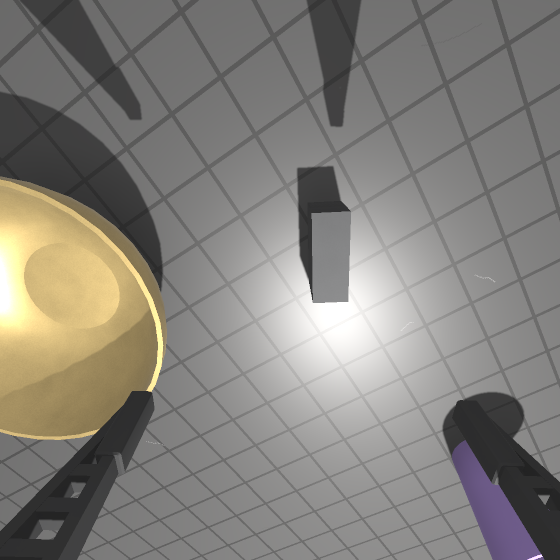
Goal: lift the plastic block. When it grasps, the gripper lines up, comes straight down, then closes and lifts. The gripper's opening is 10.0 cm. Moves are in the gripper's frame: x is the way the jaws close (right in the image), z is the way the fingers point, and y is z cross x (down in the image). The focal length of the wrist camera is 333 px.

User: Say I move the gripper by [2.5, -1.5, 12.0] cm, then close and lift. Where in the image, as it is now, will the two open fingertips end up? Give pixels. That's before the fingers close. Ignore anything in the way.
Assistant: [256, 250] and [410, 255]

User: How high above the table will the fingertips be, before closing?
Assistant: 2.5 cm

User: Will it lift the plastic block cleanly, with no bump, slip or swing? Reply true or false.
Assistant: true

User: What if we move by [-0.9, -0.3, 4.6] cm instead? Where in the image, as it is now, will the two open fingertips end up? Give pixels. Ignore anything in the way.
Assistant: [169, 322] and [387, 329]

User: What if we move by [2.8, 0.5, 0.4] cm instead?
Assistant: [239, 405] and [522, 413]
